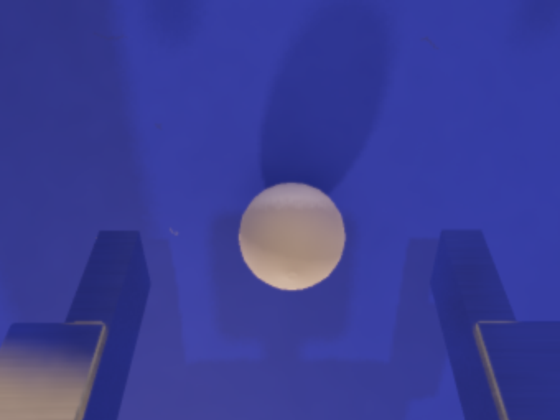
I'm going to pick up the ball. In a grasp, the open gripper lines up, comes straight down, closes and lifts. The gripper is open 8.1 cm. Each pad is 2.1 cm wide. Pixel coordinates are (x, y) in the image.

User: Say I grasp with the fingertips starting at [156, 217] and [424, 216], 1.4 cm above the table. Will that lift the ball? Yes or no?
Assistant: Yes
